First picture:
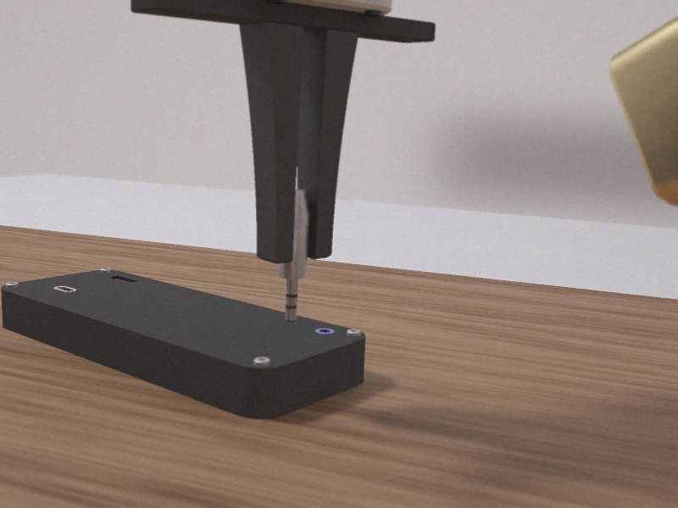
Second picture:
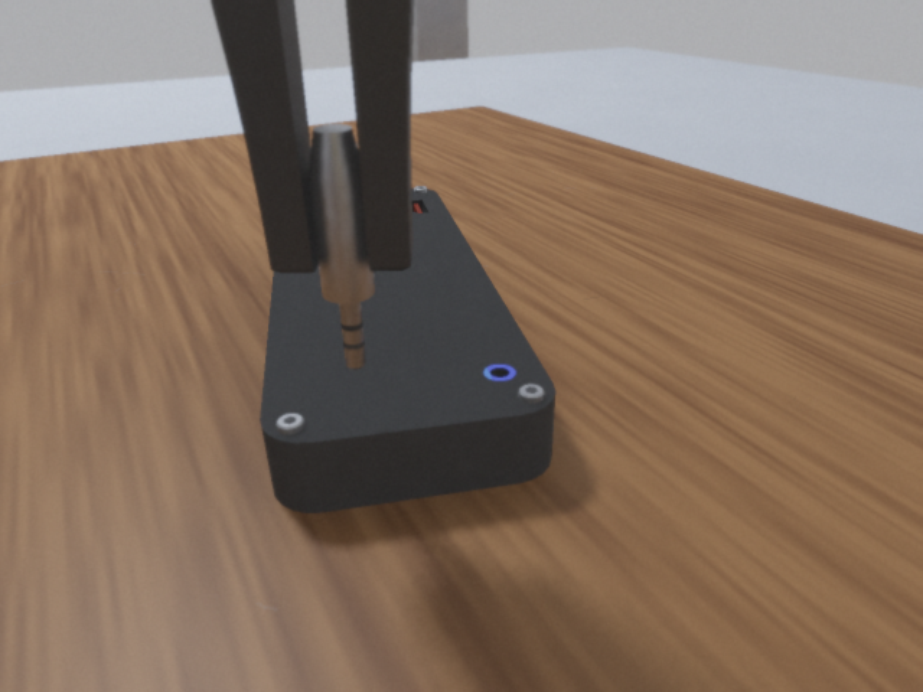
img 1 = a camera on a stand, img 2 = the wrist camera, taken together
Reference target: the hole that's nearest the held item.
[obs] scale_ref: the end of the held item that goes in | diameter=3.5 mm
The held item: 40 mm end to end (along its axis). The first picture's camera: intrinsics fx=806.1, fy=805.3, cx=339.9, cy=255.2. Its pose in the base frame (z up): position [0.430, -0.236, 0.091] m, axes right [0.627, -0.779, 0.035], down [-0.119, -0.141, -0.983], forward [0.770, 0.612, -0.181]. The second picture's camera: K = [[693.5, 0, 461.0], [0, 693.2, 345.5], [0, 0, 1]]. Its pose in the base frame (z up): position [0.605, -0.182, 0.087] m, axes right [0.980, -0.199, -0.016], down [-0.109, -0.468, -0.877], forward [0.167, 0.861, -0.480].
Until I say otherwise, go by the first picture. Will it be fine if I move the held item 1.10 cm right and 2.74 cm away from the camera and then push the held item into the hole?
Yes. It's already straight, so go ahead.
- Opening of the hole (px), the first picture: [324, 331]
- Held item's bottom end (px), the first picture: [290, 320]
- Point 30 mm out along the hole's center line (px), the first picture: [327, 244]
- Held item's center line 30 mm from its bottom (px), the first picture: [294, 223]
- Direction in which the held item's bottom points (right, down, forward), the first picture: [-0.05, 0.98, 0.19]
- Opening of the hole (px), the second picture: [499, 372]
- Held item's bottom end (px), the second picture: [356, 365]
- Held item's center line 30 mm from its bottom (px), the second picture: [339, 196]
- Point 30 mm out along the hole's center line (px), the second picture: [501, 227]
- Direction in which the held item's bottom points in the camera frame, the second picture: [0.01, 0.87, 0.50]
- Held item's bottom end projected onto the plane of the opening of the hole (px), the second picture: [361, 417]
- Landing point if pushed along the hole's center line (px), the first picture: [289, 354]
